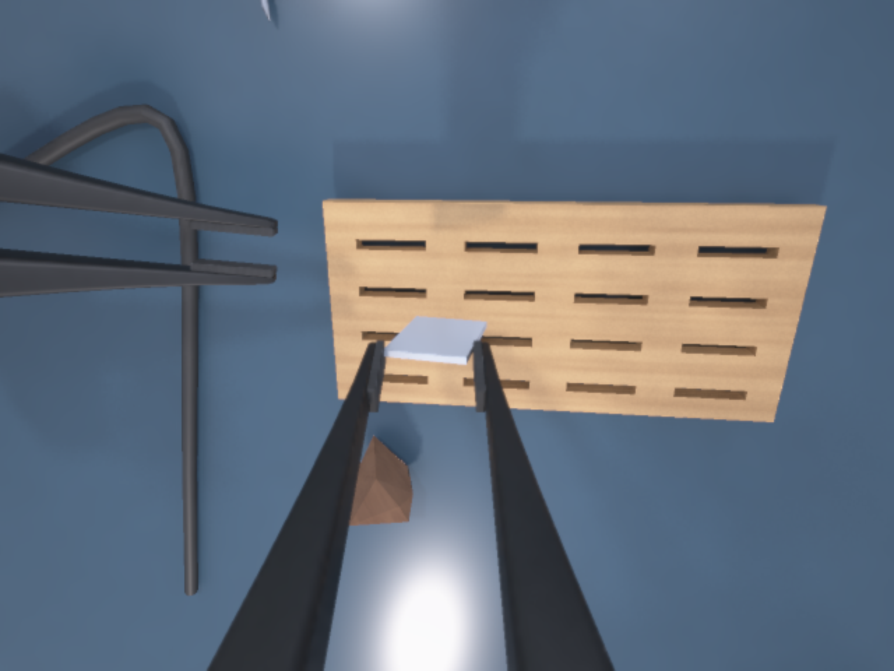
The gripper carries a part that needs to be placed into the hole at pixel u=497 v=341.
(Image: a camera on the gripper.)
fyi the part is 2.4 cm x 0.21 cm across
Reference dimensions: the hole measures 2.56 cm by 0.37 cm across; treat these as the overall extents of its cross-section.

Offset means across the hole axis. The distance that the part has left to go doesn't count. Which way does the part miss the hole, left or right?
left

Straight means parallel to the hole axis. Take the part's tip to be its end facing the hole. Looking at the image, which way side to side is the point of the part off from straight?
Right

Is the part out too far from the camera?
No

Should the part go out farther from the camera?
Yes
